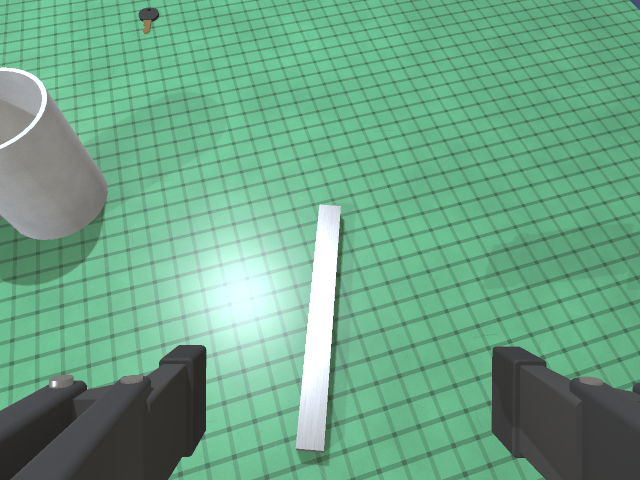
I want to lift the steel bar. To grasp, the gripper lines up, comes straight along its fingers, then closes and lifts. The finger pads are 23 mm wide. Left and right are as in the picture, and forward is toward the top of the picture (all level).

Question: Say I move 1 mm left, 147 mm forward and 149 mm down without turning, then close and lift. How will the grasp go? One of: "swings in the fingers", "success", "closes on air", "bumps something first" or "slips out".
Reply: success

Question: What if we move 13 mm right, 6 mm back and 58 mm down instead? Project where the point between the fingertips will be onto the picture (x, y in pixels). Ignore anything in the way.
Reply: (372, 434)

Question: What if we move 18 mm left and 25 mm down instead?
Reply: (292, 404)

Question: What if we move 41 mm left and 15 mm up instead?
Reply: (202, 378)

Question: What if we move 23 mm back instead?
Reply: (351, 476)

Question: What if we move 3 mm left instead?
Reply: (340, 389)

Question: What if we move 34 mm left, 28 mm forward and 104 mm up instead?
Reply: (128, 0)

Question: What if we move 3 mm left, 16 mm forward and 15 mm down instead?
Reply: (335, 350)

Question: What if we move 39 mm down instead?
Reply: (342, 410)
